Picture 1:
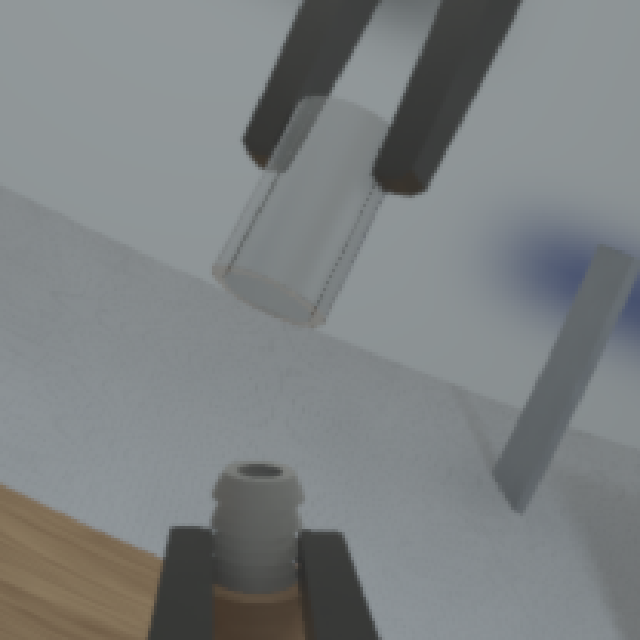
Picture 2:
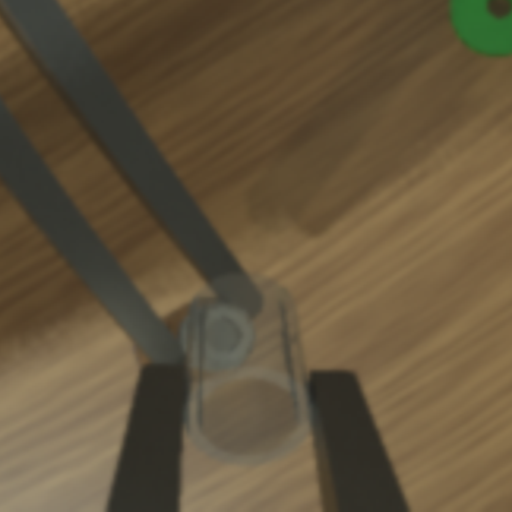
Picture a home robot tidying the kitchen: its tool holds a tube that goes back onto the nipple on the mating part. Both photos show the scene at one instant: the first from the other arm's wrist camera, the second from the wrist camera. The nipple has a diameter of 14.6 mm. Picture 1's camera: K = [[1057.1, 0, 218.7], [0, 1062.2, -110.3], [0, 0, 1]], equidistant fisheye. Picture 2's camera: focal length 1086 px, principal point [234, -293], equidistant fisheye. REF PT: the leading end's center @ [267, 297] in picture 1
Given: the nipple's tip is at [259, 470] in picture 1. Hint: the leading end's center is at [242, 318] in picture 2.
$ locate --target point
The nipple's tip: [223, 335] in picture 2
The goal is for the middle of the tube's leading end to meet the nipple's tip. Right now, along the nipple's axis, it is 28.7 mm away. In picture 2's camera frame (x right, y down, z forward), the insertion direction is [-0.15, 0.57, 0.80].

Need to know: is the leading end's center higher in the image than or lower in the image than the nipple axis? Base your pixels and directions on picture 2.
higher
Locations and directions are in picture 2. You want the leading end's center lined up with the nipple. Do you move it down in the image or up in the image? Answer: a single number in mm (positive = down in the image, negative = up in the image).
1.9
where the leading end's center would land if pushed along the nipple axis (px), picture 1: [256, 474]
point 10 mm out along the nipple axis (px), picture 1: [263, 411]
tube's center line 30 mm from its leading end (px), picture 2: [248, 411]
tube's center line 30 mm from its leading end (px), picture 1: [346, 138]
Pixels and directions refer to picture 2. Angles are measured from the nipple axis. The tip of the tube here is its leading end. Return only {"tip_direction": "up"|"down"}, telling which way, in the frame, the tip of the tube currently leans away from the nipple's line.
{"tip_direction": "up"}
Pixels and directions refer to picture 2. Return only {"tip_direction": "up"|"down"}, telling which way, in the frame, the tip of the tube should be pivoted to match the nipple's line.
{"tip_direction": "down"}
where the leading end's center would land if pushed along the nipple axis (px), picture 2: [219, 326]
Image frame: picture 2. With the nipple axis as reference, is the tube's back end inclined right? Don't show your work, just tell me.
no
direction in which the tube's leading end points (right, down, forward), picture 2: [-0.02, 0.04, 1.00]
